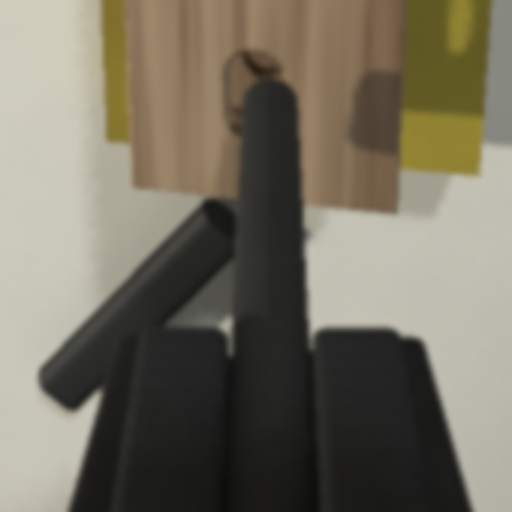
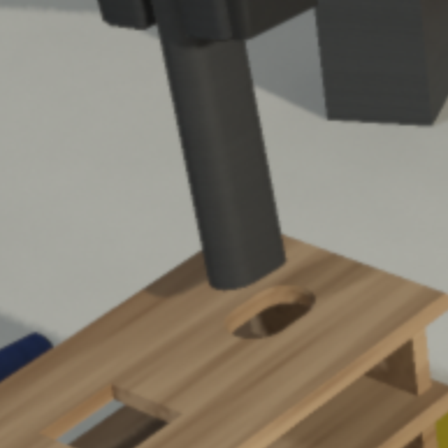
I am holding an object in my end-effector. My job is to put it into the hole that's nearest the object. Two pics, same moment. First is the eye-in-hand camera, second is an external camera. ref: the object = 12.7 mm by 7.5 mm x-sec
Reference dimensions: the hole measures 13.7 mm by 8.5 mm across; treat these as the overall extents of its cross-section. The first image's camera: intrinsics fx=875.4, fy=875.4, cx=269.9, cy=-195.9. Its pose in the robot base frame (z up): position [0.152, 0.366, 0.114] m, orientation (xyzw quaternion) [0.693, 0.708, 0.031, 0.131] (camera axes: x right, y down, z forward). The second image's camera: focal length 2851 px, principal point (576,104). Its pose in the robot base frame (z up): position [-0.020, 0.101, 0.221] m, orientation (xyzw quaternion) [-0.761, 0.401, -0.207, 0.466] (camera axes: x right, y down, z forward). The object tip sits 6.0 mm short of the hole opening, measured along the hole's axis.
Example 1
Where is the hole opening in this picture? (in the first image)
(255,96)

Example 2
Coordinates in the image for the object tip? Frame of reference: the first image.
(270,119)

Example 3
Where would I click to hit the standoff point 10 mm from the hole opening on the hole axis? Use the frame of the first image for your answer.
(243,138)

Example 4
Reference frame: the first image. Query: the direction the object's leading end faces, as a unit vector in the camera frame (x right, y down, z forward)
[0.00, -0.29, 0.96]

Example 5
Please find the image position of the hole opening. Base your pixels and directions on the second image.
(270,311)

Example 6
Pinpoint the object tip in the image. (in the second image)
(247,271)

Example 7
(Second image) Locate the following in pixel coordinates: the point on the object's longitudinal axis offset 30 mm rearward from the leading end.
(209,74)

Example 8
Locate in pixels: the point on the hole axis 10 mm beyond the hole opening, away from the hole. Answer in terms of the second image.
(262,251)

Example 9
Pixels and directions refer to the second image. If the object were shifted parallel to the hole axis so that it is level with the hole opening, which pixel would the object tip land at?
(252,307)

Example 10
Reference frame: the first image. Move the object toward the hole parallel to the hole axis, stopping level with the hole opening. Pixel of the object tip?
(276,95)

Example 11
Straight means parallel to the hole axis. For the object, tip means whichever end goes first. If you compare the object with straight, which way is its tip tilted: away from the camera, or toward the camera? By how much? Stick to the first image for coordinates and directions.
Toward the camera, 2 degrees

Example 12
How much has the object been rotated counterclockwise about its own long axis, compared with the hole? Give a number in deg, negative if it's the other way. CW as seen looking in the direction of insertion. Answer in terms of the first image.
0

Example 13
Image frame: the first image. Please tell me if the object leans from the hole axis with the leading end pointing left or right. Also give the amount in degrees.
Left, 9 deg

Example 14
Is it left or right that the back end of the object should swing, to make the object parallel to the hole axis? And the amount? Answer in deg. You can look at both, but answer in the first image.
Left, 9 deg
